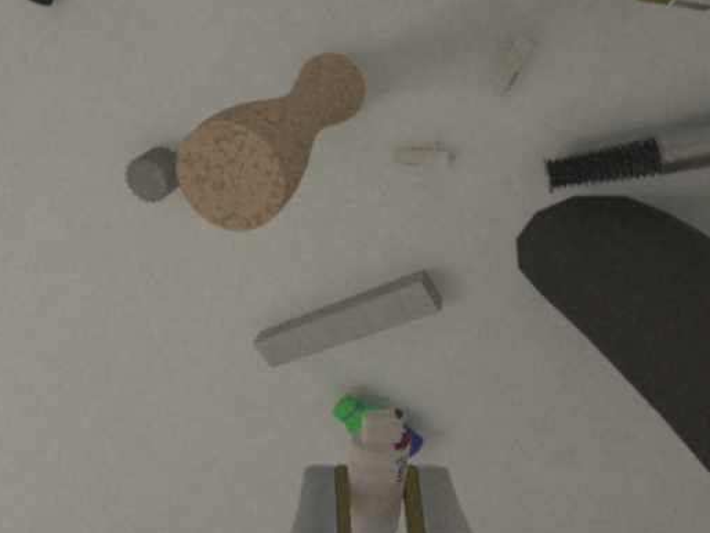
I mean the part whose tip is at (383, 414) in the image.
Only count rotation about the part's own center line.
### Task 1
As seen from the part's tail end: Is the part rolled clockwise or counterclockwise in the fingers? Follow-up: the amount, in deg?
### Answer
clockwise, 4°
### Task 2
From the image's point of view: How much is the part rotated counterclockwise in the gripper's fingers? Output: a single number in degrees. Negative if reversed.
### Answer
4
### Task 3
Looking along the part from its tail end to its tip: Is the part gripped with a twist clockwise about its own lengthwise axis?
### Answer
yes
